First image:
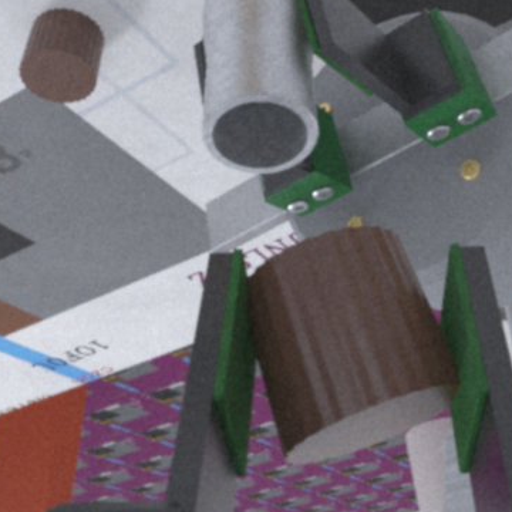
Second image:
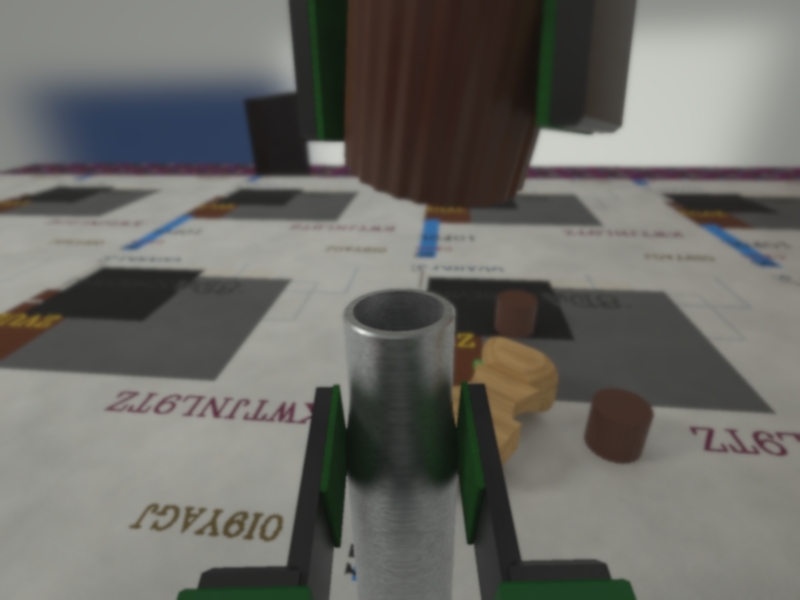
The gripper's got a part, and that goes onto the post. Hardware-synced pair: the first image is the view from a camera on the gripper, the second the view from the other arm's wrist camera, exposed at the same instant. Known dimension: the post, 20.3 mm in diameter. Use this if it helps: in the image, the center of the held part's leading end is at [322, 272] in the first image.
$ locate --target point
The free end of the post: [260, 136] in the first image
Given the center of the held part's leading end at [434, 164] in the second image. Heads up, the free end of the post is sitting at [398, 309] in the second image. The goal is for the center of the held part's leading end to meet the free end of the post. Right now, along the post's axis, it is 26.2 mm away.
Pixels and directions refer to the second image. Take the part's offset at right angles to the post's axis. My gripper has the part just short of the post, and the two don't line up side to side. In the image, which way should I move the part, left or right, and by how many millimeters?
Left, 5.7 mm

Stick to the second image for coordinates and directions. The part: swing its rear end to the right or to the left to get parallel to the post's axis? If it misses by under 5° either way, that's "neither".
Left

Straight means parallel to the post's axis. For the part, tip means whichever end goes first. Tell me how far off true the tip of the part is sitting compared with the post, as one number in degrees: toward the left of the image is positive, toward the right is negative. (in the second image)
8°

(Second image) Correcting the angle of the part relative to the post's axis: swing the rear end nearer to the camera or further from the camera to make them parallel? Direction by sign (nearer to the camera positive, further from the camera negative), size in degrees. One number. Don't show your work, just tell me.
-15

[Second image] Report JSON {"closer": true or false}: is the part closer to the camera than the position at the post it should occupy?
{"closer": true}

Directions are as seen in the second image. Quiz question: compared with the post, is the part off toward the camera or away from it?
Toward it

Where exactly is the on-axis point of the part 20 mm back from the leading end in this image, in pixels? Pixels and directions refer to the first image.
[370, 404]

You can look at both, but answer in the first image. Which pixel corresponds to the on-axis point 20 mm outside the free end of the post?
[260, 230]

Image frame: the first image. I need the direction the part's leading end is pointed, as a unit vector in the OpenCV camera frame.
[-0.32, -0.77, 0.55]

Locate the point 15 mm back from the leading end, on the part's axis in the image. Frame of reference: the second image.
[453, 44]

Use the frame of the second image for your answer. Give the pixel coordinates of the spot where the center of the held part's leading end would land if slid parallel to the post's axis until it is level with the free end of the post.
[432, 329]

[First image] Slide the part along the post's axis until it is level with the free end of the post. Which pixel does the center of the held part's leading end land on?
[312, 146]
